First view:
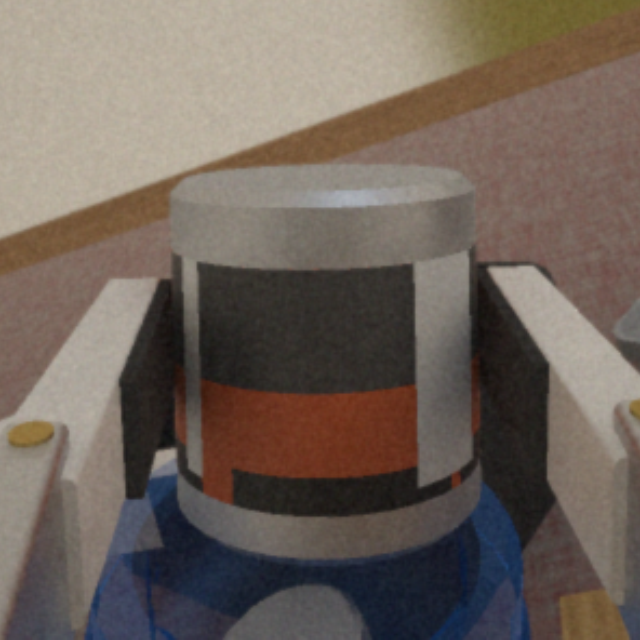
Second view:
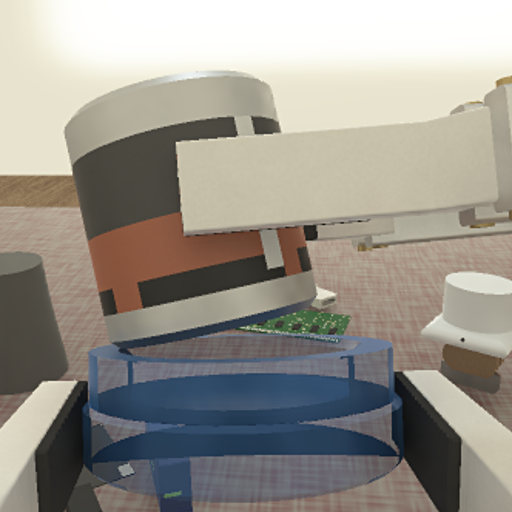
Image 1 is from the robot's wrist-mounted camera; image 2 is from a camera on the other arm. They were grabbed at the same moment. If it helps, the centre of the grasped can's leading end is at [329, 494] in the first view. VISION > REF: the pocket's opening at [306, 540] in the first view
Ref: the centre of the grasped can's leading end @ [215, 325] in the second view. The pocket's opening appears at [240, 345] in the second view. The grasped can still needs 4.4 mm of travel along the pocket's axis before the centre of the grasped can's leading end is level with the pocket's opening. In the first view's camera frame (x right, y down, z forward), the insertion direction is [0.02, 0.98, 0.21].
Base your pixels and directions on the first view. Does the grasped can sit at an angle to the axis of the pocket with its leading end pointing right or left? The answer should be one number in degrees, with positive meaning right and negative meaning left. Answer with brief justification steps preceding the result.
Leading end at [329, 494]
50 mm back along its center line: [322, 187]
If it were straight, that would be at [323, 200]
The difference has a component of 0.5 px left
At about 6.41 px/mm, that's 0.5 / 6.41 = 0.1 mm
Its back end leans asin(0.1 / 50) = 0° that way
Final answer: 0
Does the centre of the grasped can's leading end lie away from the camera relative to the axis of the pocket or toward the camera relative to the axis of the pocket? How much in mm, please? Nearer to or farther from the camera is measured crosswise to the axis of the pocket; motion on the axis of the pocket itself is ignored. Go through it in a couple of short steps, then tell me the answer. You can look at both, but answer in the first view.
The first view: leading end at [329, 494], pocket at [306, 540]
The second view: leading end at [215, 325], pocket at [240, 345]
Let g be the gap along the axis, d the offset away from the first view's camera, and s the offset to the right in the first view
s ≈ 3.8 mm
In the first view it looks 6.6 mm out along the axis: 0.79 g + 0.61 d - 0.01 s = 6.6
In the second view it looks -5.5 mm across the axis (right is positive): -1.0 d - 0.07 s = -5.5
Solving: g = 4.4 mm, d = 5.2 mm
Final answer: Away, 5.2 mm
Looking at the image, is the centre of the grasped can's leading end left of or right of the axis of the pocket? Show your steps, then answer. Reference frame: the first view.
Leading end at [329, 494], pocket at [306, 540]
Gap along the axis ≈ 4.4 mm
Pushed straight in, it lands at [329, 518]
Its miss has a component of 23.6 px right
Scale that way ≈ 6.22 px/mm
Offset = 23.6 / 6.22 = 3.8 mm
Final answer: Right
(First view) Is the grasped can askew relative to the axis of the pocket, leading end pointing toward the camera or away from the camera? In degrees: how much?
Toward, 11°
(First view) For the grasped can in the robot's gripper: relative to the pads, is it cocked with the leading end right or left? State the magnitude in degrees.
0°
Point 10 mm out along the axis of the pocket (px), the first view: [305, 483]
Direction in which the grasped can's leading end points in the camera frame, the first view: [0.02, 1.00, 0.02]
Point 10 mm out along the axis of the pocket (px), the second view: [238, 300]
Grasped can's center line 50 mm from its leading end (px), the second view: [169, 115]
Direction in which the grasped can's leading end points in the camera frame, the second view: [0.22, 0.98, -0.02]
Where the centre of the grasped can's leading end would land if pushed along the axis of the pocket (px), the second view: [216, 344]
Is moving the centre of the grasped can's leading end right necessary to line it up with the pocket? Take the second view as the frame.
Yes
